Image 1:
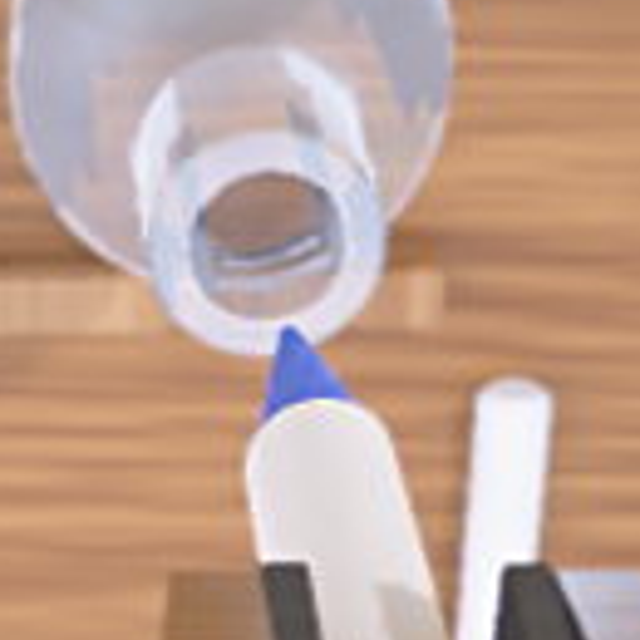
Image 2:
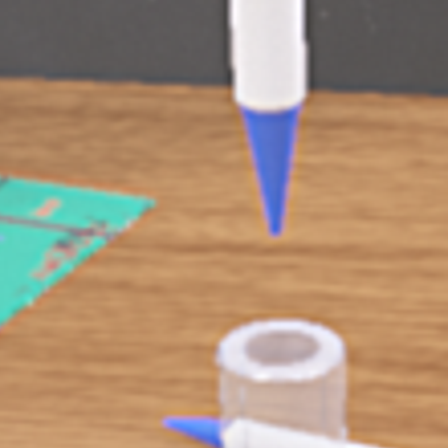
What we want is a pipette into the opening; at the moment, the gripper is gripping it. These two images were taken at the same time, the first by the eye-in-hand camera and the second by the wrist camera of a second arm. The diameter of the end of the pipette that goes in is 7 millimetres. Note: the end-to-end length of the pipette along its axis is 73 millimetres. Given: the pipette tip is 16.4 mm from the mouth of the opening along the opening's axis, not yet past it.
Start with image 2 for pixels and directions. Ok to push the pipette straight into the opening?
Yes. It's lined up and straight, so slide it straight in.
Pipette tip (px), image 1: (289, 335)
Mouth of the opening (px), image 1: (267, 247)
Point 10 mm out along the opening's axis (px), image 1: (279, 305)
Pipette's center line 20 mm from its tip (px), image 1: (323, 483)
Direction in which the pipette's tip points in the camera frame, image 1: [-0.01, -0.55, 0.84]
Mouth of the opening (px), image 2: (281, 347)
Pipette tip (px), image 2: (275, 233)
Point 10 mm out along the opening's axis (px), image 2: (278, 277)
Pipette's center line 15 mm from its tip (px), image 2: (271, 119)
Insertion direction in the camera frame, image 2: [0.02, 0.86, 0.52]
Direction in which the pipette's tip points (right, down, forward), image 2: [0.02, 0.85, 0.52]
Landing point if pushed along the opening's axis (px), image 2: (280, 350)
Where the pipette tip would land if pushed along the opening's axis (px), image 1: (267, 236)
